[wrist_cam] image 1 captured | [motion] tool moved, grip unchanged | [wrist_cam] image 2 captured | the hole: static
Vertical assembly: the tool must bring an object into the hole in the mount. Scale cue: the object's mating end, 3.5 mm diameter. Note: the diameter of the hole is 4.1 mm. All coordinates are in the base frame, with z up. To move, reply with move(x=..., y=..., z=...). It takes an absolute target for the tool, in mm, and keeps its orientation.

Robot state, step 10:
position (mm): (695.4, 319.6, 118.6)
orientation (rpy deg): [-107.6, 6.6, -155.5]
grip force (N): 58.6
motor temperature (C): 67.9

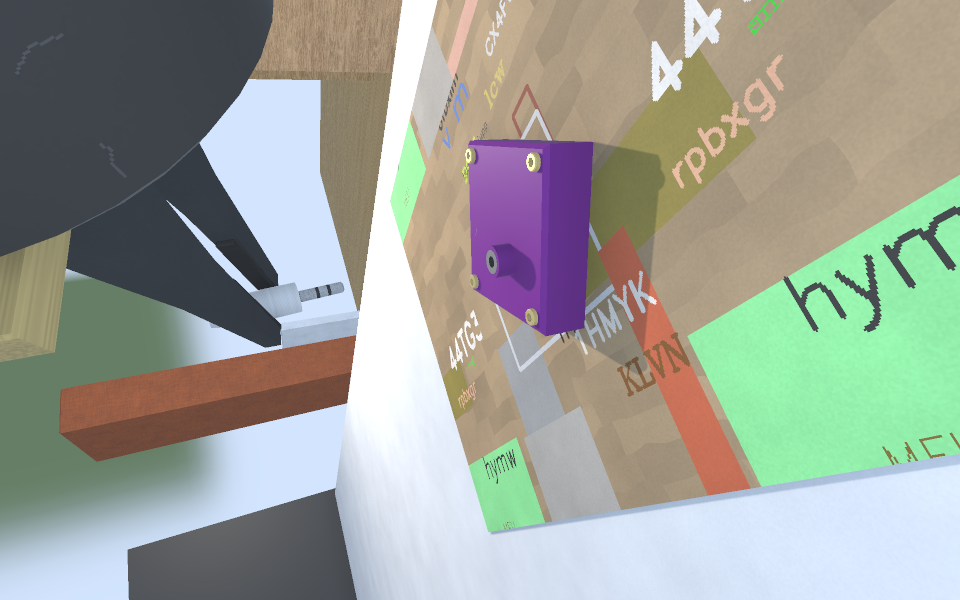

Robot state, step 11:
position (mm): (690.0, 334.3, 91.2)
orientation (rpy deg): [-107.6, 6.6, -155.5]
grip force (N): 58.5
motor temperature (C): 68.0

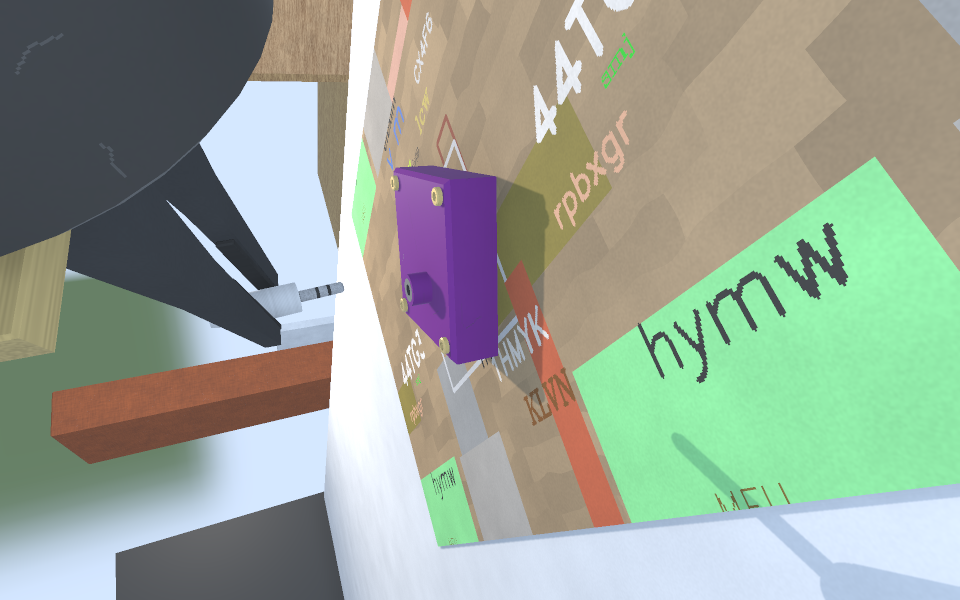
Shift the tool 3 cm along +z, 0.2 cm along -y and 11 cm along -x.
move(x=580.0, y=332.3, z=121.2)
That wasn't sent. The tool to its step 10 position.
move(x=695.4, y=319.6, z=118.6)
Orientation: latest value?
[-107.6, 6.6, -155.5]
